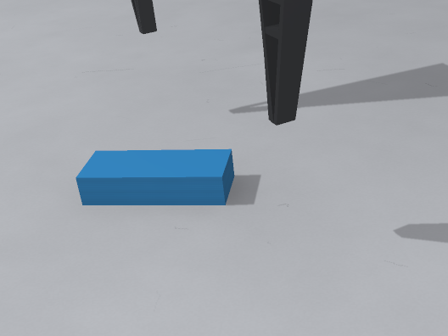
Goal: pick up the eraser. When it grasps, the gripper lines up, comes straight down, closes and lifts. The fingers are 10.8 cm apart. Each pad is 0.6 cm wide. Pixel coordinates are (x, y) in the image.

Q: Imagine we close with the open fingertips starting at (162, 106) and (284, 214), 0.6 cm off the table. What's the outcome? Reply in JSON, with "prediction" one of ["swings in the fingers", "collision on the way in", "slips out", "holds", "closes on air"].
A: {"prediction": "slips out"}
